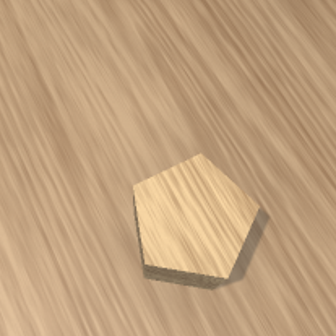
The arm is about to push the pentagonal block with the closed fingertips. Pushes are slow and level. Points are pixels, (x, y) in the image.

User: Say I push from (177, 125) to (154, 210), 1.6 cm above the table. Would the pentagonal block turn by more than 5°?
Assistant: Yes.
